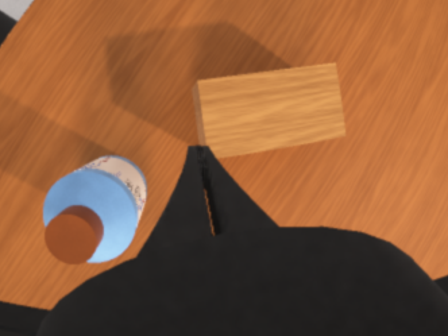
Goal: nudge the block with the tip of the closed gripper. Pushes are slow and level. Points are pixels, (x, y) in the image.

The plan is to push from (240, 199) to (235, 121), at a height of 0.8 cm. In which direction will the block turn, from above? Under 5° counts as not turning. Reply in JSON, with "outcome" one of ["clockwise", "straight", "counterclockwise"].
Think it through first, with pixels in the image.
In the image, it goes mostly up.
The center of mass is at (263, 110). Projected to the push's height, it's at (255, 111).
The push's line passes left of the center of mass.
Pushing up, left of the center of mass, turns it clockwise.
Answer: {"outcome": "clockwise"}
